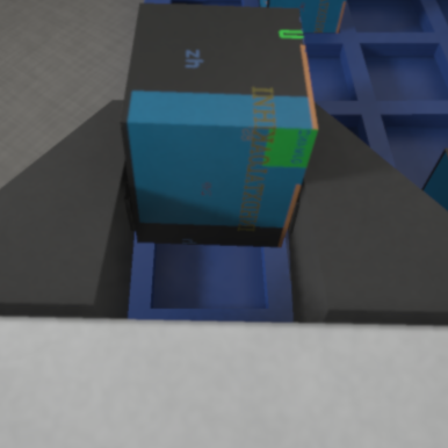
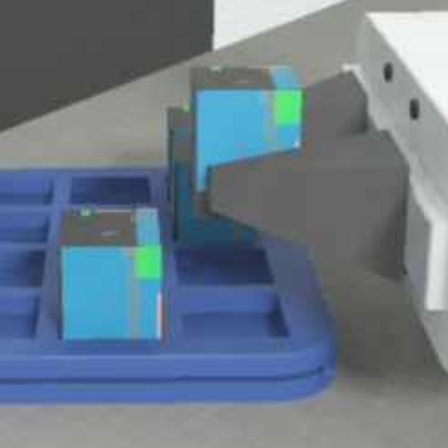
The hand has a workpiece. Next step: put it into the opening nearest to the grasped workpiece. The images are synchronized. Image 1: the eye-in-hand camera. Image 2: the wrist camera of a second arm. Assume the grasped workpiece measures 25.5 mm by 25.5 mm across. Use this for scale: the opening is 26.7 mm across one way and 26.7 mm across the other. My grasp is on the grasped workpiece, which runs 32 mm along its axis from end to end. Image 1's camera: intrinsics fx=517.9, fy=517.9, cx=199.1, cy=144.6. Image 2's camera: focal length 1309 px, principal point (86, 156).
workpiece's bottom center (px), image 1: (210, 185)
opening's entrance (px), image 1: (208, 254)
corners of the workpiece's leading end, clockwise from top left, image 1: (149, 133), (272, 137), (281, 248), (137, 242)
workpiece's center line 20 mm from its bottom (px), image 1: (215, 115)
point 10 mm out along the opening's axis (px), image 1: (209, 233)
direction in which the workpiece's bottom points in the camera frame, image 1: [-0.02, 0.63, 0.78]
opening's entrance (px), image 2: (232, 314)
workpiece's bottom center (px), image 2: (241, 201)
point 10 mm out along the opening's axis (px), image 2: (233, 279)
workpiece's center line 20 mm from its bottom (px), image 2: (242, 125)
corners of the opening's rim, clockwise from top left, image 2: (179, 294), (277, 293), (290, 337), (184, 338)
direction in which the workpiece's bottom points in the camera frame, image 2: [0.02, 0.96, 0.28]
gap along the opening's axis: 31.4 mm
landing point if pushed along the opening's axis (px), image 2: (238, 314)
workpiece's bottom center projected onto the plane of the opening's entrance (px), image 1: (209, 260)
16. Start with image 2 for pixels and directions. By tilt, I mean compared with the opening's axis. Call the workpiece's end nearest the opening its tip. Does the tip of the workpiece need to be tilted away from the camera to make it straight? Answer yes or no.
yes
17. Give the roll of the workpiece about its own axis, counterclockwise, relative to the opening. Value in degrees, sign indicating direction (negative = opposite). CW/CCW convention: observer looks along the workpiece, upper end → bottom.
-1.3
